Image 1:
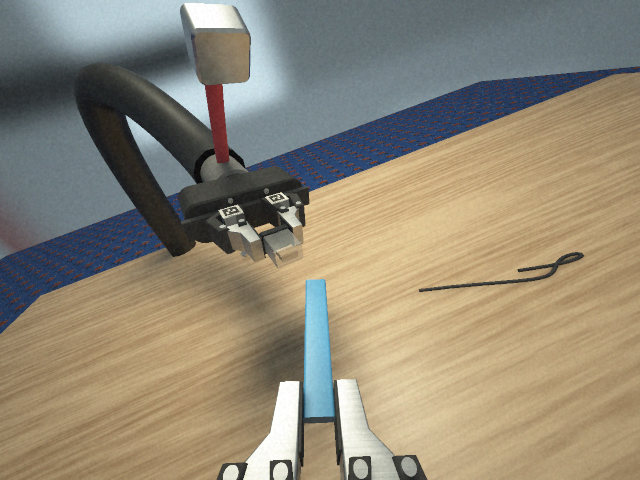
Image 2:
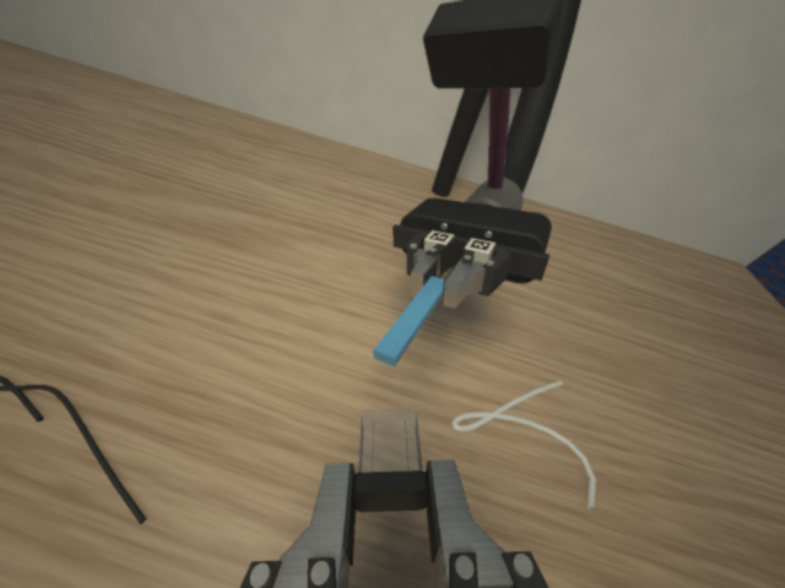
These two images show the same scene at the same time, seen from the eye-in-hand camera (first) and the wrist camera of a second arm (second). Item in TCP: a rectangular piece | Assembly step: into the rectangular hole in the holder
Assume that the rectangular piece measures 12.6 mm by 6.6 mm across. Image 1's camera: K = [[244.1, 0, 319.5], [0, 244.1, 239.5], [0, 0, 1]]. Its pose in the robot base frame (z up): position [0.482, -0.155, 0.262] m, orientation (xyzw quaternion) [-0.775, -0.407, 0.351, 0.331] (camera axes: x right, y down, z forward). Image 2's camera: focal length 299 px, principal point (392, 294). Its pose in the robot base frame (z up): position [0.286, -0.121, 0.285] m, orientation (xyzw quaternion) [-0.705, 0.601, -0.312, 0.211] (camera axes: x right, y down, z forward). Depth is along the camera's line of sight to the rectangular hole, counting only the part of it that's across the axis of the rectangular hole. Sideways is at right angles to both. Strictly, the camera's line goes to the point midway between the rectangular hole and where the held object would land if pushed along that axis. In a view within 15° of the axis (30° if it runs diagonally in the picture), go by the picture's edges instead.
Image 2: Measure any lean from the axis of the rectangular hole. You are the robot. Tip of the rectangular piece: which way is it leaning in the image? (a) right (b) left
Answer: b
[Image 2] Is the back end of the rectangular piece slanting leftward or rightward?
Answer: It slants rightward.
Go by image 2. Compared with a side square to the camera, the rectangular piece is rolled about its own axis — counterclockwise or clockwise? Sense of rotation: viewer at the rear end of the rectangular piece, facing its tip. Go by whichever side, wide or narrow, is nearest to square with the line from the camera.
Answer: clockwise
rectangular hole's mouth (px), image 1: (290, 256)
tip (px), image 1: (315, 283)
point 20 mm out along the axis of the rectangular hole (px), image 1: (303, 272)
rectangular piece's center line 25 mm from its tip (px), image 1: (316, 316)
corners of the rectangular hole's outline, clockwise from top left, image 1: (281, 255), (297, 249), (298, 256), (282, 263)
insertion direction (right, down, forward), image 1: [-0.53, -0.49, 0.69]
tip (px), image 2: (384, 358)
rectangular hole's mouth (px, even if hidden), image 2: (389, 420)
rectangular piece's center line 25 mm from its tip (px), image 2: (406, 327)
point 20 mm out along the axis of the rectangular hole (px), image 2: (388, 379)
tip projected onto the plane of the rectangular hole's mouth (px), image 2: (384, 420)
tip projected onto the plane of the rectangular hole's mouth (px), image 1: (292, 255)
